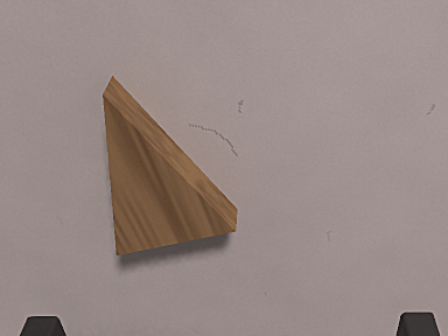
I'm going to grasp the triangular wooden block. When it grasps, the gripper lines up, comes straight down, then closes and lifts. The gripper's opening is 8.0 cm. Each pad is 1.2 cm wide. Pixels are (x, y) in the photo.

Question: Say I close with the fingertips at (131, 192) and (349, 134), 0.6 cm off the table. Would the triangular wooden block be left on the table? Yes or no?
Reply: Yes
